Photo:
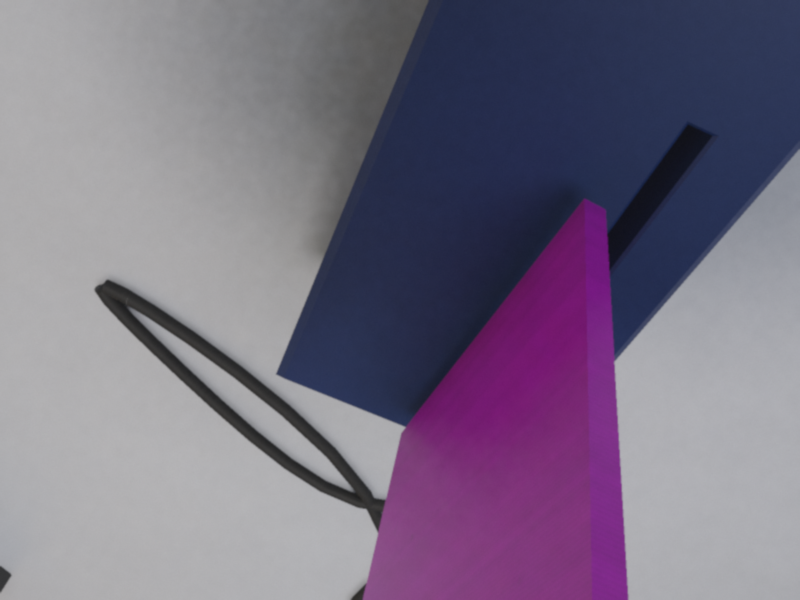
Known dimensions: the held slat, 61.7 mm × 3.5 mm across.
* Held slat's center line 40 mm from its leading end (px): (458,551)
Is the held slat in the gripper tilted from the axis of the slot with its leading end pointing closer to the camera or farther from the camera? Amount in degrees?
Closer, 0.7°
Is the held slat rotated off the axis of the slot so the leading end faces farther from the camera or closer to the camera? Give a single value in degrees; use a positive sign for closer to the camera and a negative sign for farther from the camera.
0.7
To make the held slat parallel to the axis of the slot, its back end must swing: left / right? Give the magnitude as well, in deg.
Right, 0.4°
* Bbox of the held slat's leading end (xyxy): [401, 197, 605, 439]
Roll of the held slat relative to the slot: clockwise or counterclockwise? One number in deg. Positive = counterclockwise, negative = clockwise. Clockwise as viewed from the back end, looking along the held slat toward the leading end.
-3.6
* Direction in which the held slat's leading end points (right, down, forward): [0.18, -0.63, 0.75]
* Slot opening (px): (583,288)
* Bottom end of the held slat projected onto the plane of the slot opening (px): (490,315)
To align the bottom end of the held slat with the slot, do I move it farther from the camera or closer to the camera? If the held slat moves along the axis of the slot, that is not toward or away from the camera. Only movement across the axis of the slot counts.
Closer
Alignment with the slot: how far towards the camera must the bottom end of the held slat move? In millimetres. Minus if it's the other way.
7
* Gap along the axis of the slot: 6 mm
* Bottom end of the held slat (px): (487,338)
